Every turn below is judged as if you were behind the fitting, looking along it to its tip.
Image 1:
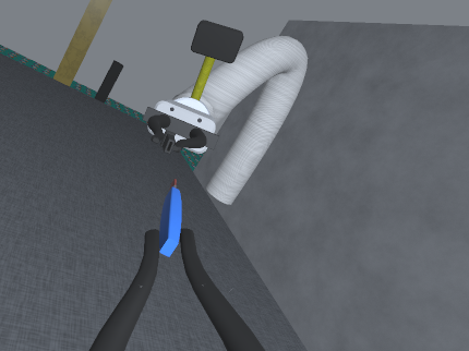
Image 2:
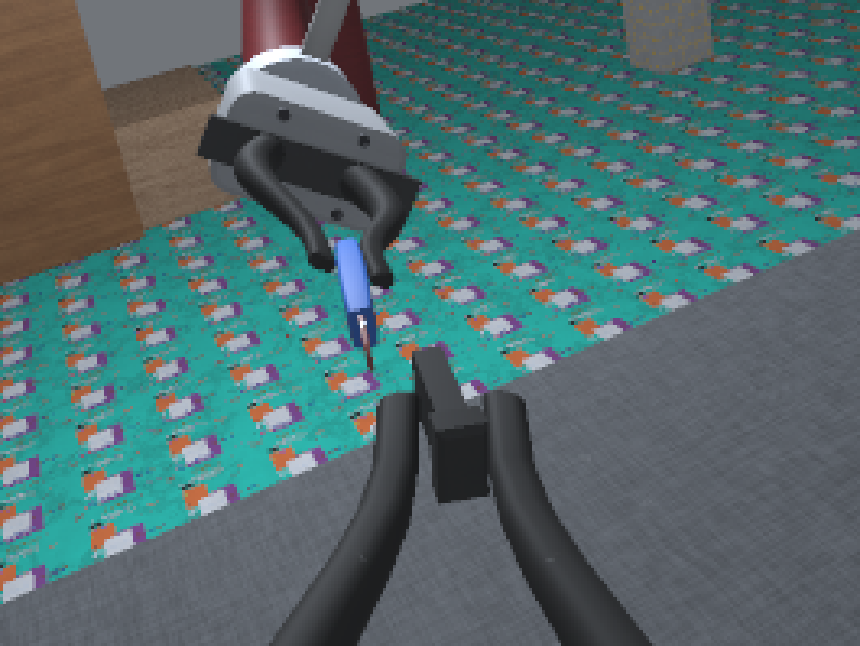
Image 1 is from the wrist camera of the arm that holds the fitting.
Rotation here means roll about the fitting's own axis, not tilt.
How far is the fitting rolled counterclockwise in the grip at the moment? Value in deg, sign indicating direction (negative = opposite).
-30
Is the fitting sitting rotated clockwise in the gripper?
Yes
